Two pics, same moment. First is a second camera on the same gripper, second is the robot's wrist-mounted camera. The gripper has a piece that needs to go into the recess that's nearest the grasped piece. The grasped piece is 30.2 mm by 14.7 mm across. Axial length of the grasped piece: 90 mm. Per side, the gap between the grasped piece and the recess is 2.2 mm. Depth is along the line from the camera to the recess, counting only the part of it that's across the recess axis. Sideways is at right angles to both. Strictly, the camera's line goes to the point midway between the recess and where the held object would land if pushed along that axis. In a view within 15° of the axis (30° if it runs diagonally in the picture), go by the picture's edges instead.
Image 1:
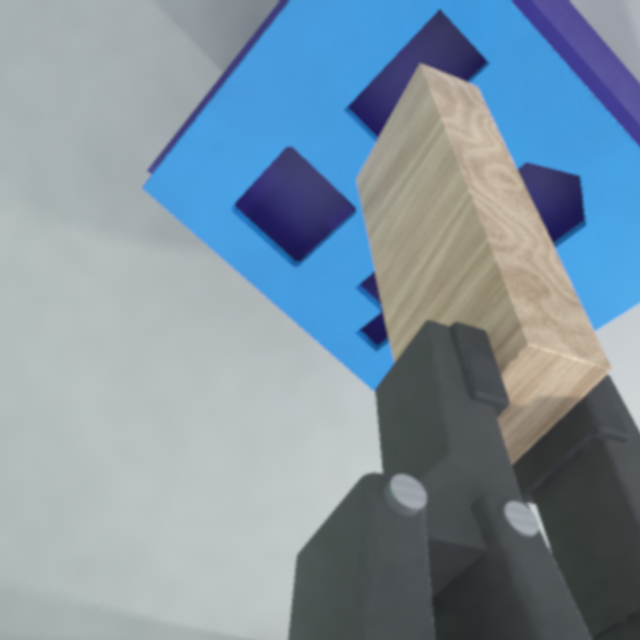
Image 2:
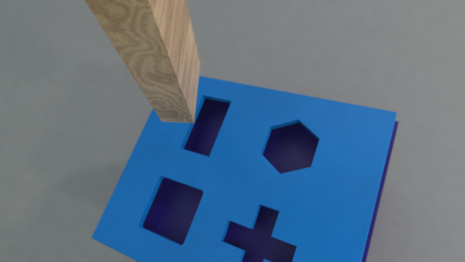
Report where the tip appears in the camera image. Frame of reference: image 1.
[413, 134]

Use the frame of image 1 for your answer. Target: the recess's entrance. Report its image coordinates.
[414, 87]

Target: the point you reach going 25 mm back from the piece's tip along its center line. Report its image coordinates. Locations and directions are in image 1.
[432, 193]

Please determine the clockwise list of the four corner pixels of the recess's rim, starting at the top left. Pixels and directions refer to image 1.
[439, 8], [490, 63], [391, 157], [343, 110]

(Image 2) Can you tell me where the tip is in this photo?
[181, 92]

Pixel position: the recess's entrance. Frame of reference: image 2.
[205, 124]

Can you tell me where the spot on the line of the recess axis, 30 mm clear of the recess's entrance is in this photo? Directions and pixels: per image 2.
[182, 99]

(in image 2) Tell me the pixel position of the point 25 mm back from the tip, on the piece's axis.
[170, 64]

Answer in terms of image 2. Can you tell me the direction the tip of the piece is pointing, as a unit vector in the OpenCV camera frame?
[0.02, 0.33, 0.94]

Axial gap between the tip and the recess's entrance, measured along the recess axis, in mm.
35.9 mm

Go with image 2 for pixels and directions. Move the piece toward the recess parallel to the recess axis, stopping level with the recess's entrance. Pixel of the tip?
[209, 123]

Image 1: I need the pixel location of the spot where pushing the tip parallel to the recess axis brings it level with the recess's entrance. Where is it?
[422, 89]

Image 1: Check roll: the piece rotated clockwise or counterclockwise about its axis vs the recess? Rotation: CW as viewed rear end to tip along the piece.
Counterclockwise

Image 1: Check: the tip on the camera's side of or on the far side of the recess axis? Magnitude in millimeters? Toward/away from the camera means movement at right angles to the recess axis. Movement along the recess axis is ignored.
0.1 mm to the far side

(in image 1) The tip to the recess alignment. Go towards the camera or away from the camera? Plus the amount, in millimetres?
0.1 mm towards

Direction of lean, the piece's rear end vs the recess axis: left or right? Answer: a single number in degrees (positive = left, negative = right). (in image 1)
-15

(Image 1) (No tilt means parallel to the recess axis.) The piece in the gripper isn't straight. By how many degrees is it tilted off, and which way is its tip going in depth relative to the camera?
8°, tip toward the camera

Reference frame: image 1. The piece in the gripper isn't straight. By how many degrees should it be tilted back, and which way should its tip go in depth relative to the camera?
8°, tip away from the camera
